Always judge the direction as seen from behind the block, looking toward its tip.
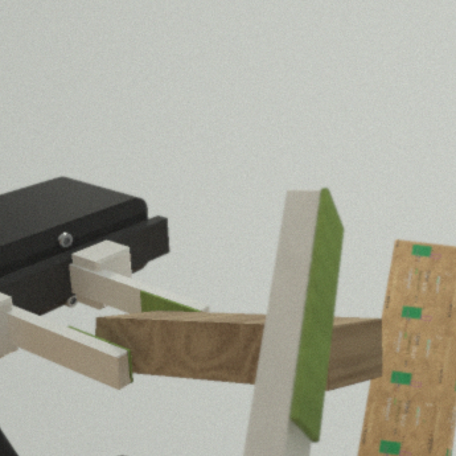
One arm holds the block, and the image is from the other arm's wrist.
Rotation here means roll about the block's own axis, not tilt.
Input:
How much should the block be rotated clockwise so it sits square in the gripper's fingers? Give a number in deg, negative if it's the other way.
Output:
19
